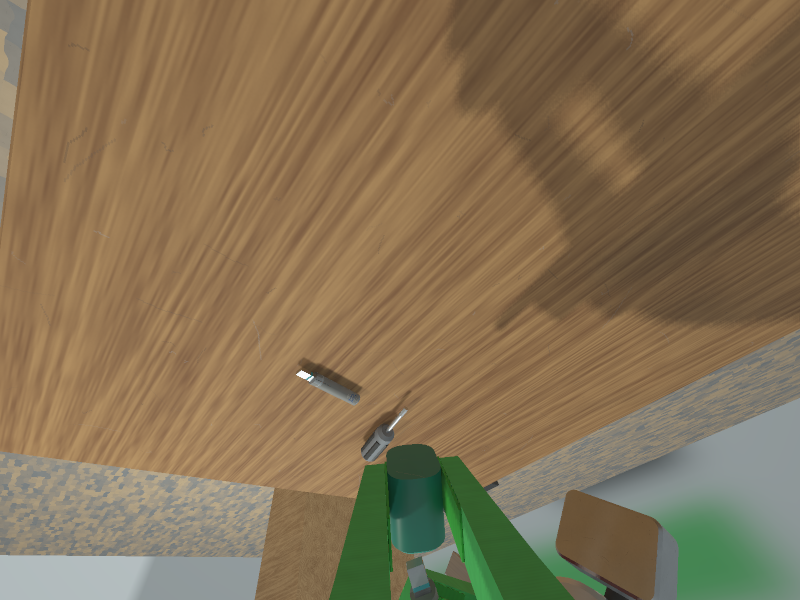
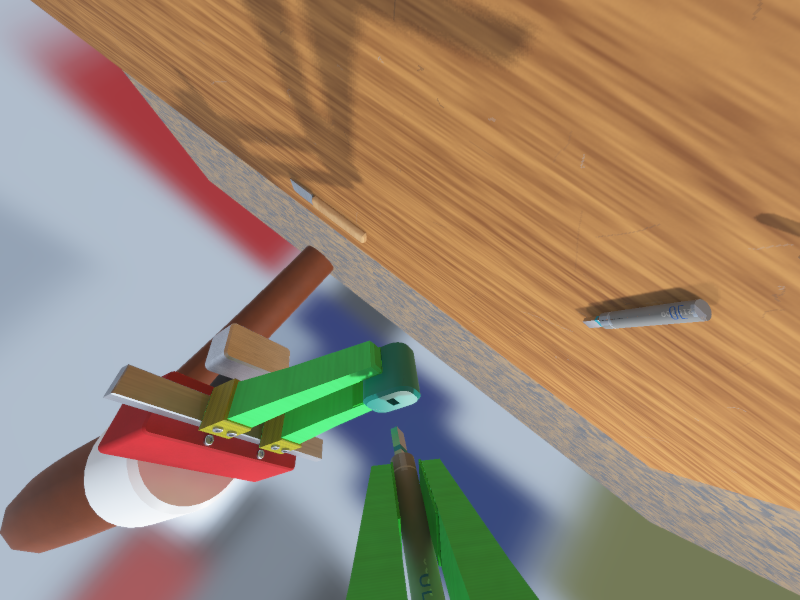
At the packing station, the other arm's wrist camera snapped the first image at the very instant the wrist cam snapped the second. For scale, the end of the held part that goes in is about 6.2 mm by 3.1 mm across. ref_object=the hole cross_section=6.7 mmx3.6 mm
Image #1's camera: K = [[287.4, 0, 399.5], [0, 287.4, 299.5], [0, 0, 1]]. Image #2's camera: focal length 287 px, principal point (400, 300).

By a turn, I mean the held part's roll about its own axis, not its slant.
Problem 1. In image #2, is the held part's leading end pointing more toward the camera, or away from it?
Away
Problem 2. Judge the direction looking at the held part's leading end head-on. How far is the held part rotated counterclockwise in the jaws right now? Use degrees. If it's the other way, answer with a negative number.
-28
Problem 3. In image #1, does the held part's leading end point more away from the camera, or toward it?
Toward
